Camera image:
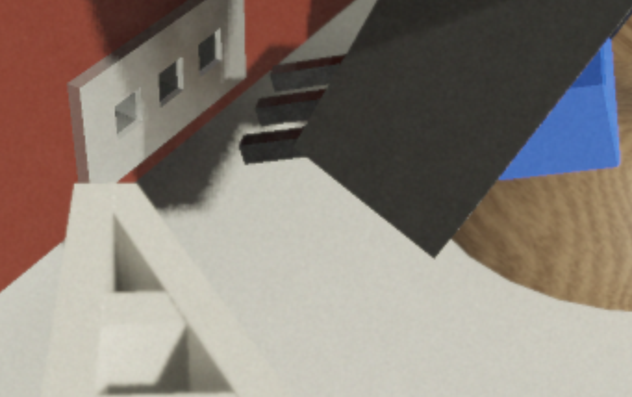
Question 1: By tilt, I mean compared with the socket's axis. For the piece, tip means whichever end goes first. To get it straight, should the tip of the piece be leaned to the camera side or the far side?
Lean it 6.7° to the far side.

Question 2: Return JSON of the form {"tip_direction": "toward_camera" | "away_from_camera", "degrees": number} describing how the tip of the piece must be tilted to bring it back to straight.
{"tip_direction": "away_from_camera", "degrees": 6.7}

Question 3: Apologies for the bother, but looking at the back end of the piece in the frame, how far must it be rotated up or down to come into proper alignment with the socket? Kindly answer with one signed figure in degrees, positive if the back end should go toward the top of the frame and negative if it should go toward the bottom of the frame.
-26.0°

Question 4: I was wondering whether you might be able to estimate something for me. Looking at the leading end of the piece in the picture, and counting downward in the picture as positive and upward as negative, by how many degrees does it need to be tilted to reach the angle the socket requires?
-26.0°

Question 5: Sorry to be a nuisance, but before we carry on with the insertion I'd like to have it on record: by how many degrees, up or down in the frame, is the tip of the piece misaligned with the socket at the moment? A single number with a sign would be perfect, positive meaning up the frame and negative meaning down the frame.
-26.0°
